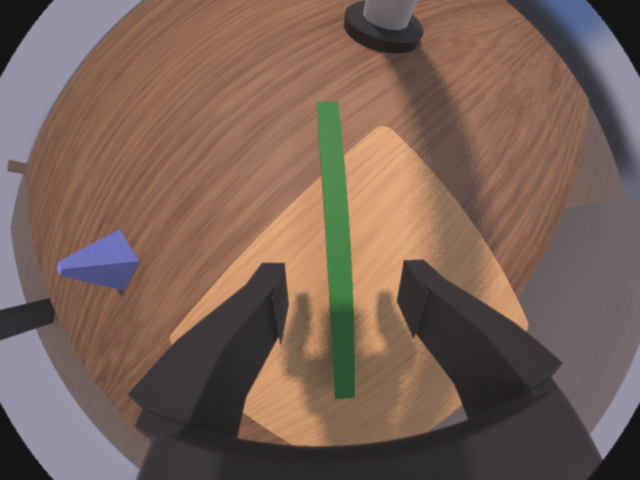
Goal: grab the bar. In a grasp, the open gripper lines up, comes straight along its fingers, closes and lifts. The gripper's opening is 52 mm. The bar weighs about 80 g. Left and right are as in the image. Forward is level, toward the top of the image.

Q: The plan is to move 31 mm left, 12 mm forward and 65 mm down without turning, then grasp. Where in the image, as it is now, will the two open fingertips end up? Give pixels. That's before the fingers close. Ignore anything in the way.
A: (259, 249) and (329, 248)

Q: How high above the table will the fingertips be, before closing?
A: 10 mm

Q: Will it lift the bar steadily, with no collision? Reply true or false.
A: false
